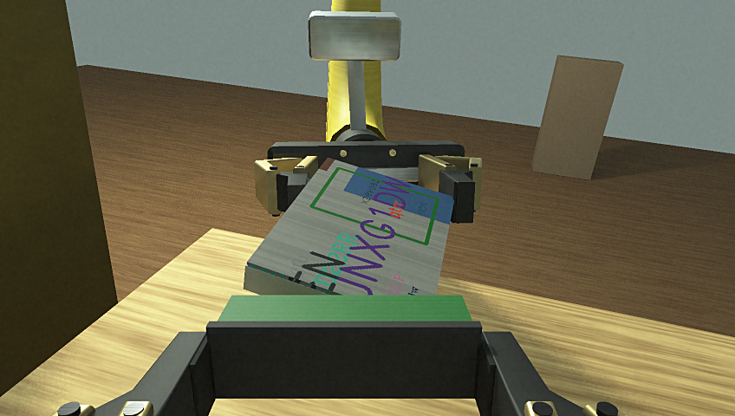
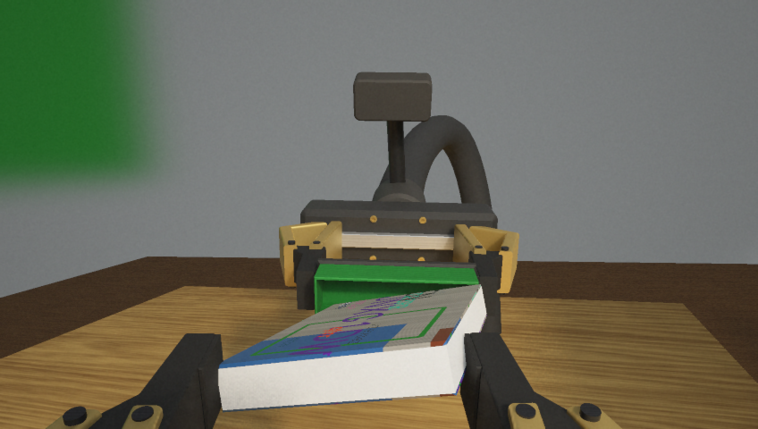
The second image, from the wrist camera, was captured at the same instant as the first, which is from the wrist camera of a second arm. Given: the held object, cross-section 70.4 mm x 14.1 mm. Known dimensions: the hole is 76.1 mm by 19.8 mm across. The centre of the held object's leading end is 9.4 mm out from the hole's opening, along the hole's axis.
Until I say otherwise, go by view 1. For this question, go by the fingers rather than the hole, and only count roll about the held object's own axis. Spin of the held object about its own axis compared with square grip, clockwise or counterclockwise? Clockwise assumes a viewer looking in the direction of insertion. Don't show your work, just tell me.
counterclockwise

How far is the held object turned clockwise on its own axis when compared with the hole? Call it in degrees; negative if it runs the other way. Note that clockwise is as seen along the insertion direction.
-14

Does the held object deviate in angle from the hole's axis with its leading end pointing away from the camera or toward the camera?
away

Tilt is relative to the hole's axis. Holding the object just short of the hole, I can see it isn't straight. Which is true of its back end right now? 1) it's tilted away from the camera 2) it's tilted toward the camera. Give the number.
2

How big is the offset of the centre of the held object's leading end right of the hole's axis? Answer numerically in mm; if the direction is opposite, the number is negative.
-5.8
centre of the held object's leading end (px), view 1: (332, 308)
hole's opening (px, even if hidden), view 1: (347, 323)
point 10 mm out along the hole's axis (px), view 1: (348, 308)
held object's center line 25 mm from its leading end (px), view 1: (351, 267)
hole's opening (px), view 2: (395, 301)
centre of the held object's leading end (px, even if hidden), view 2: (407, 309)
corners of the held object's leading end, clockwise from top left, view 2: (336, 305), (480, 286), (485, 313), (341, 330)
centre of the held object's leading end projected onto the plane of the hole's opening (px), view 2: (407, 300)
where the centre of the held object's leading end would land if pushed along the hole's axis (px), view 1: (330, 321)

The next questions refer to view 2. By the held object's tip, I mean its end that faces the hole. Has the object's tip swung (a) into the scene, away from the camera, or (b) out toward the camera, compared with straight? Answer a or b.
a

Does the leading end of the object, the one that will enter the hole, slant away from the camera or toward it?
away

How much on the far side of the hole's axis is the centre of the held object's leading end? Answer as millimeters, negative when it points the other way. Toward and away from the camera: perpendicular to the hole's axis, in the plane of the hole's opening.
-0.5
